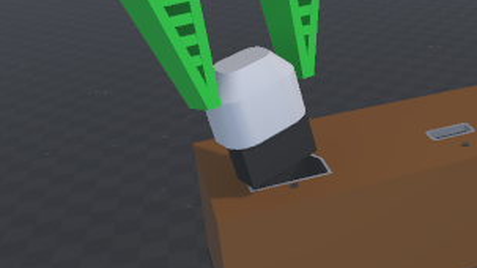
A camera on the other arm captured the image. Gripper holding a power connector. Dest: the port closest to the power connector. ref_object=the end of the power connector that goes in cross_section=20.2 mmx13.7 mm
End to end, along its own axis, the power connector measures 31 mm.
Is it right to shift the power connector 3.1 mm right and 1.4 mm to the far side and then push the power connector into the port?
Not yet. Swing the power connector's top 9.3° right and 2.9° to the far side, pivoting on its tip. Twist it 19.8° clockwise, as seen from its top. Then make that move, and slide it straight in.
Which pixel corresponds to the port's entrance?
(285, 169)
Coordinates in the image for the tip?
(272, 161)
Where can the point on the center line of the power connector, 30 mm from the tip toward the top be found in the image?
(242, 62)
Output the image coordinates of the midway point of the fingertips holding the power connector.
(253, 91)
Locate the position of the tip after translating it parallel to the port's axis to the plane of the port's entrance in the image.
(273, 173)
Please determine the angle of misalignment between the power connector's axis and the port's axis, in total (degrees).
9.7°
